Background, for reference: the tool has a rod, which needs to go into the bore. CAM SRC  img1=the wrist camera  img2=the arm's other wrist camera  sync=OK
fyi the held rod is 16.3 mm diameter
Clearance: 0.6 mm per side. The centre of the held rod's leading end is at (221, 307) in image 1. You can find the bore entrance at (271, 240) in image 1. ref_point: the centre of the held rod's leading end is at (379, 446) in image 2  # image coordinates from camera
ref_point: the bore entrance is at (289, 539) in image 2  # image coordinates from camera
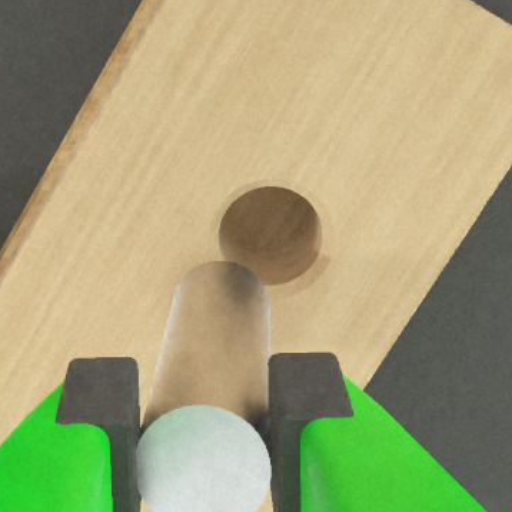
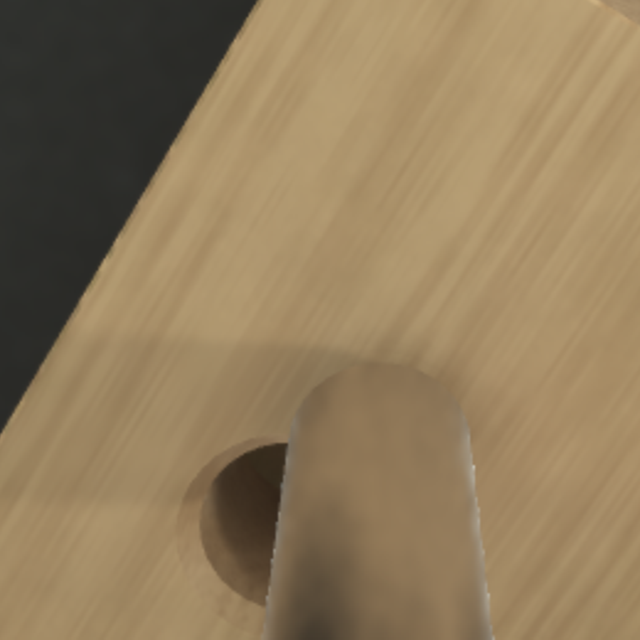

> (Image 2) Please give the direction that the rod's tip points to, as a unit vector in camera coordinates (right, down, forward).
[-0.06, -0.24, 0.97]
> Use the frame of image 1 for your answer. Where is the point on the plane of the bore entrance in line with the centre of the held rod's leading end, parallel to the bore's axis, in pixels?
(220, 301)
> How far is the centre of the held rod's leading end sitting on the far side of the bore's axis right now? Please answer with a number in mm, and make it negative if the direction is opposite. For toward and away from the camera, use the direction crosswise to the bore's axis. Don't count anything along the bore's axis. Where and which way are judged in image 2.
-12
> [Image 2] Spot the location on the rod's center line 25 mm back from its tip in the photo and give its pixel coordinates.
(378, 621)
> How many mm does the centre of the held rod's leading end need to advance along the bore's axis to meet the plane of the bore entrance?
2 mm
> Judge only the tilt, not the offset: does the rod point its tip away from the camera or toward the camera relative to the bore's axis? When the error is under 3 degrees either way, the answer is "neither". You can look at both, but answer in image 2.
neither
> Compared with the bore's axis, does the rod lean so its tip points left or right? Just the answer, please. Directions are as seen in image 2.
left
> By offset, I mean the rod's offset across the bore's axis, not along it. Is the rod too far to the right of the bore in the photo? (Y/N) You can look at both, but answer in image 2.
Y
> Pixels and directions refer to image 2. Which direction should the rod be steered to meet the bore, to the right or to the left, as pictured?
It should be steered to the left.
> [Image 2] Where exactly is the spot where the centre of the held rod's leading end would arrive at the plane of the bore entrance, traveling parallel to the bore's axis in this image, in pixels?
(381, 433)
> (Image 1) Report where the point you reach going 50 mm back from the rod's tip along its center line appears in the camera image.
(203, 457)
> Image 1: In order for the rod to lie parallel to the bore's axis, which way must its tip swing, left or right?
left
